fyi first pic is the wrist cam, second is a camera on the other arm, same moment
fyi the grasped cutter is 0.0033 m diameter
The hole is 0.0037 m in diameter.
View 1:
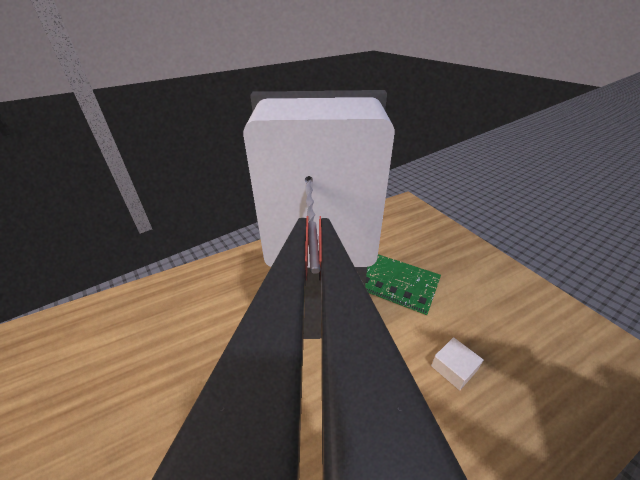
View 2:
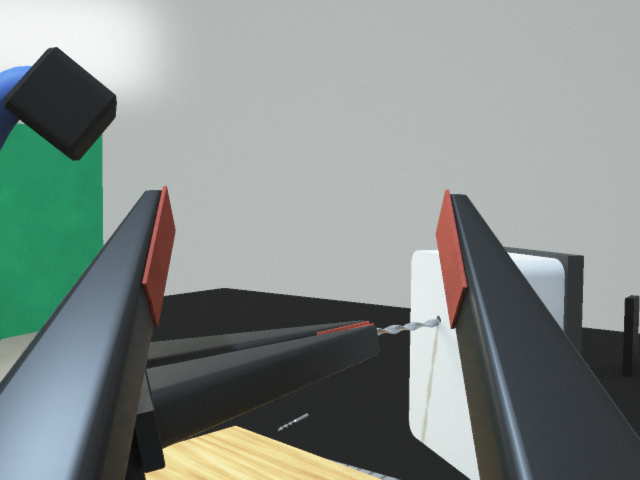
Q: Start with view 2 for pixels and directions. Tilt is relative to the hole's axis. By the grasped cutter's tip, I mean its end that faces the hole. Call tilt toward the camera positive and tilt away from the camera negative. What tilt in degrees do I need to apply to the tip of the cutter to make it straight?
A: +2.7°

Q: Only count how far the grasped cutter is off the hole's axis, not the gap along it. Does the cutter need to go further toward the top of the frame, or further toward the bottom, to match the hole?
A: Further toward the top

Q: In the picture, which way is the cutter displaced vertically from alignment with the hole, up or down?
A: Down

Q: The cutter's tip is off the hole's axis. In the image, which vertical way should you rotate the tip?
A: Down

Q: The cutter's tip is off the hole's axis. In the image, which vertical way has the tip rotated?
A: Up

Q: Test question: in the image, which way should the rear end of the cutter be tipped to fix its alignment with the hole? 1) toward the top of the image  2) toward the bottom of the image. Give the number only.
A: 1
